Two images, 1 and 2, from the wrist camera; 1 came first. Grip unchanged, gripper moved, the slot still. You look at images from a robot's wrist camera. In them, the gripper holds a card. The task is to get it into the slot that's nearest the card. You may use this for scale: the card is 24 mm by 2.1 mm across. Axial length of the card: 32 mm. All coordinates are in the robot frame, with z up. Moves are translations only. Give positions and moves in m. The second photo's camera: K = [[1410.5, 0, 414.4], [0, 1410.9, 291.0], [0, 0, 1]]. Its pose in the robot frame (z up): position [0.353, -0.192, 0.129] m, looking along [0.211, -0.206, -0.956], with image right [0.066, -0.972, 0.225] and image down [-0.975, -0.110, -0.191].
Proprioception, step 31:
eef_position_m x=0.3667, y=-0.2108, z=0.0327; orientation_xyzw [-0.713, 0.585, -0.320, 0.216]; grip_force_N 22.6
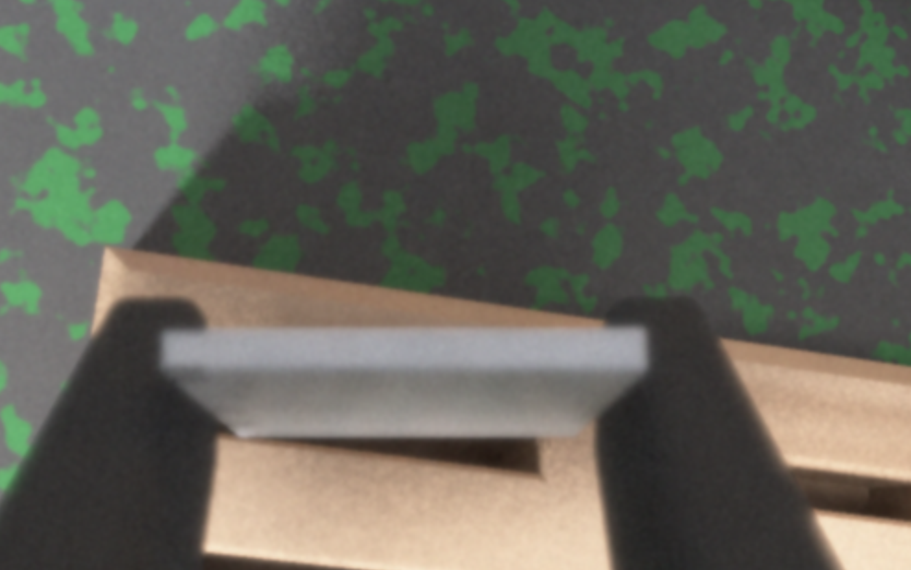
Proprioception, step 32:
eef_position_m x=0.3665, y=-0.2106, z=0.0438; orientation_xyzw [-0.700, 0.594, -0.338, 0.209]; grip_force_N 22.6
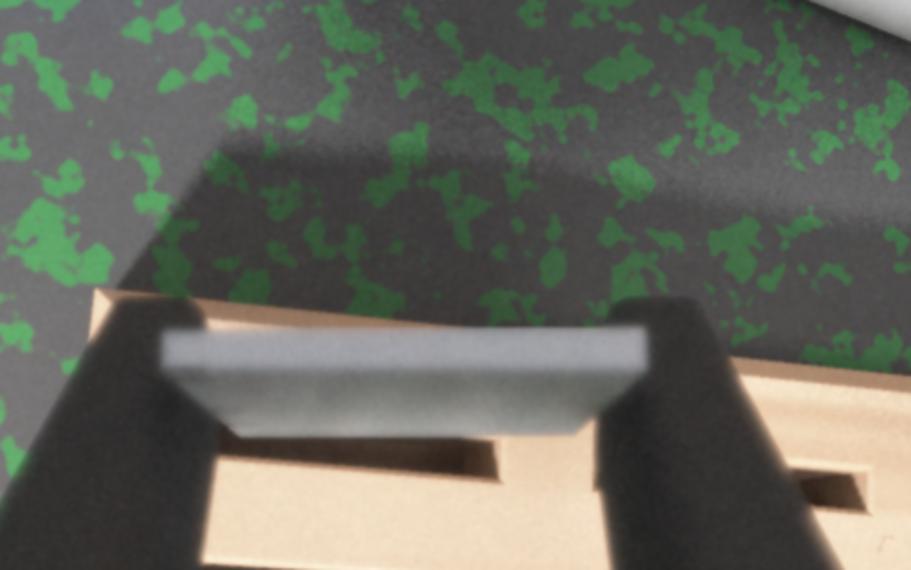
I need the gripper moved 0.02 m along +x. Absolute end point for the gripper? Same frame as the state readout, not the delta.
x=0.3865, y=-0.2106, z=0.0438
